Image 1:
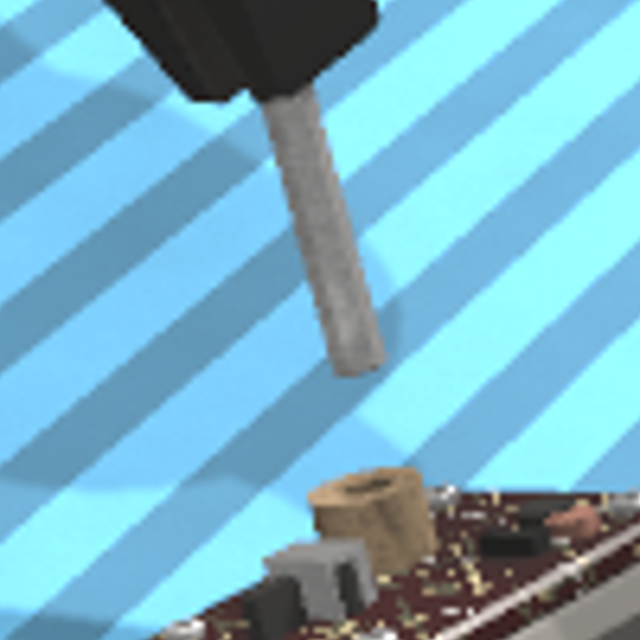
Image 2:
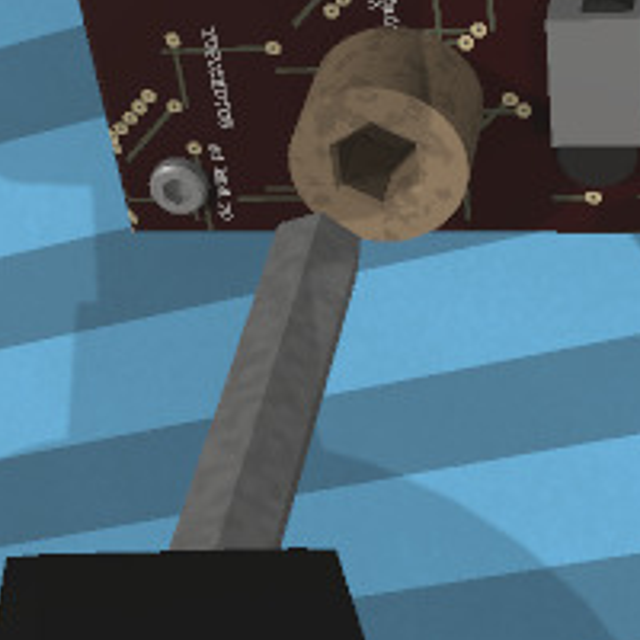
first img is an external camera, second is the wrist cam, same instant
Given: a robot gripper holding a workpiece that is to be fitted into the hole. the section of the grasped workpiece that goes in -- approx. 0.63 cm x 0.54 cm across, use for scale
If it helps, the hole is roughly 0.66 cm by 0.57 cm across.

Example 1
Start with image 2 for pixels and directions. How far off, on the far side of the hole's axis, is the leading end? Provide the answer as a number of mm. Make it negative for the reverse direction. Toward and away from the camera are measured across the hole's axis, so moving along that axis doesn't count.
-1.9
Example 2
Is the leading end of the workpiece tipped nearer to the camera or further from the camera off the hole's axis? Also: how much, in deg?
2° nearer
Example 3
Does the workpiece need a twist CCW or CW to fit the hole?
It needs a 12° twist CCW.
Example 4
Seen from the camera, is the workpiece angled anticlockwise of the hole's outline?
No
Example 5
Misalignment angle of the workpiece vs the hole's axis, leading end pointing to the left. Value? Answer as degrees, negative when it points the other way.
1
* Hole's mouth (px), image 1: [364, 485]
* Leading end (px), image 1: [361, 370]
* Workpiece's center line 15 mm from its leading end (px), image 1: [326, 242]
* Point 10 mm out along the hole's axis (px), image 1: [343, 401]
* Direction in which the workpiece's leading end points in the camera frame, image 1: [0.27, 0.96, 0.06]
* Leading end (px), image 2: [319, 246]
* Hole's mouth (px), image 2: [377, 167]
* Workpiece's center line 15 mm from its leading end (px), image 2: [271, 400]
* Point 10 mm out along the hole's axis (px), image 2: [352, 249]
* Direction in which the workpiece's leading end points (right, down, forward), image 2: [0.24, -0.69, 0.68]
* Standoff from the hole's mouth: 13.2 mm
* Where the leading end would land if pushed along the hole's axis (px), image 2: [355, 137]
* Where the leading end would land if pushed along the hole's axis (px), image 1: [388, 482]
